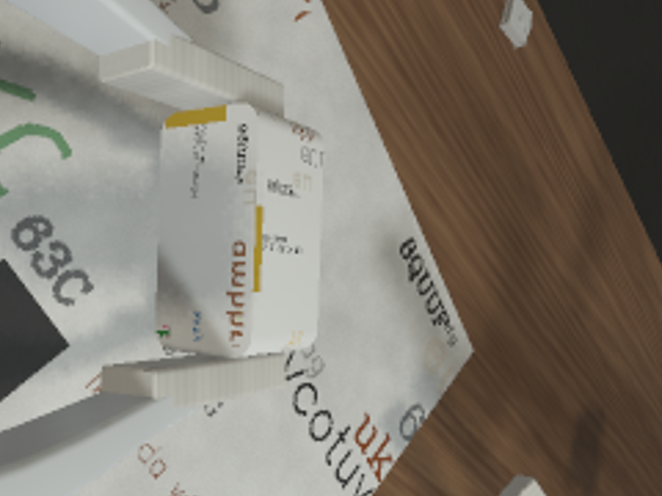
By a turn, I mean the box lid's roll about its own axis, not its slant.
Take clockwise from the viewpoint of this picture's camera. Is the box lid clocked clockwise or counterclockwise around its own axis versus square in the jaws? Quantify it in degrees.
Clockwise, 3°
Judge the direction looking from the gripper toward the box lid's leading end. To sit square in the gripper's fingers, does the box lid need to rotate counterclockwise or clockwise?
Counterclockwise
